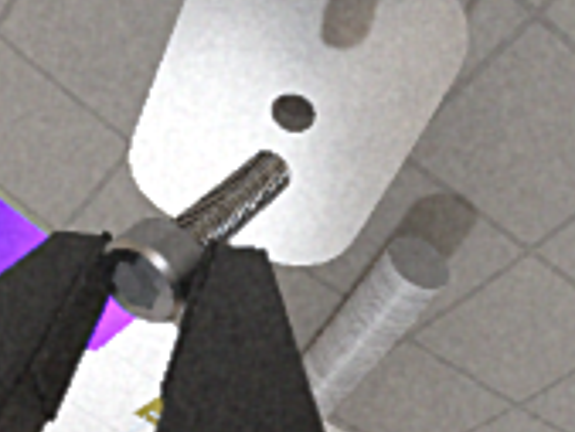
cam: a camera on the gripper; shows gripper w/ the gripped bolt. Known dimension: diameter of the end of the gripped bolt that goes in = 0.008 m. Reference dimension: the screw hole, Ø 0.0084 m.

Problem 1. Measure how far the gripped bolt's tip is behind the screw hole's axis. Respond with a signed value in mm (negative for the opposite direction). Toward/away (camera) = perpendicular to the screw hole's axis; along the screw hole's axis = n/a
0

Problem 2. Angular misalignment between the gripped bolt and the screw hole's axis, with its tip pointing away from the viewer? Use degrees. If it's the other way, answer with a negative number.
+5

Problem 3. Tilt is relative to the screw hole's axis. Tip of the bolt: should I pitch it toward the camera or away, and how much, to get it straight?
Toward, 5°

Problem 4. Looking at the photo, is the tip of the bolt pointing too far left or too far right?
It's pointing too far right.

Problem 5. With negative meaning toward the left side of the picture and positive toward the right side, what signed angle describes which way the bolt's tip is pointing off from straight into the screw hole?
+16°
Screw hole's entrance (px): [292, 113]
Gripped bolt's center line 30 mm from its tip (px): [165, 261]
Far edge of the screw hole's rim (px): [285, 131]
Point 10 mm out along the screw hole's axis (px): [280, 144]
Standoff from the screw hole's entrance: 18 mm
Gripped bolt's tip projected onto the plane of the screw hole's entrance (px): [292, 113]
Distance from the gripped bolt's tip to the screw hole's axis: 0 mm
